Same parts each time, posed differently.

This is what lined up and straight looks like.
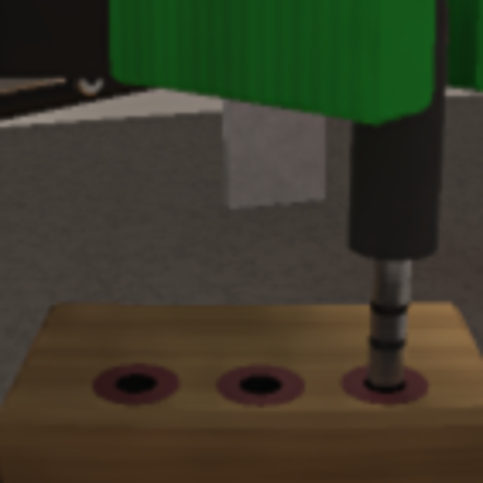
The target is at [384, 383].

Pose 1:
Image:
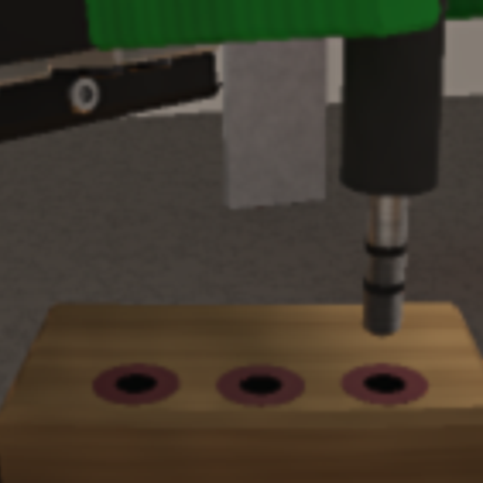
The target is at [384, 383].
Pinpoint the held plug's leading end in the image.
[381, 330]
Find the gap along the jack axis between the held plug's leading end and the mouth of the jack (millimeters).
7.7 mm

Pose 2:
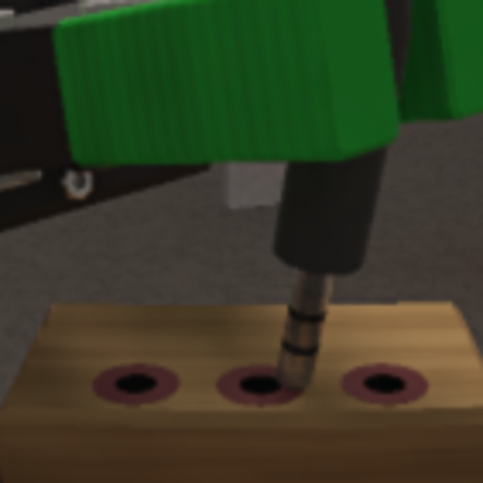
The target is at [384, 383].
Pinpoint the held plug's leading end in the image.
[292, 382]
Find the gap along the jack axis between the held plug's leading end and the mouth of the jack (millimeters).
0.4 mm

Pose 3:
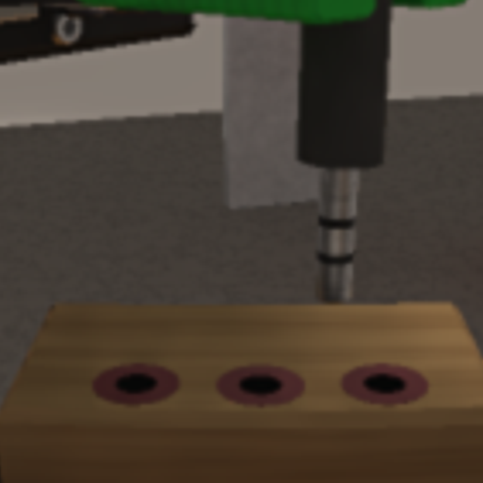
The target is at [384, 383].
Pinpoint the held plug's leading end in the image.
[332, 300]
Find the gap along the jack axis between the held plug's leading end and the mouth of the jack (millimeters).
6.9 mm

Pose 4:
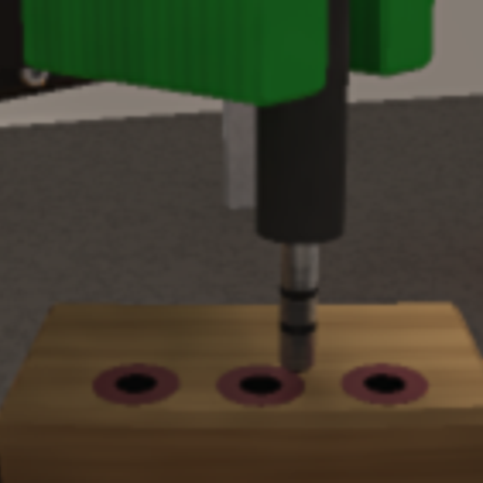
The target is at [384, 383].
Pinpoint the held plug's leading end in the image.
[297, 367]
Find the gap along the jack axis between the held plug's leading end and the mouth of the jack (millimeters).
1.2 mm
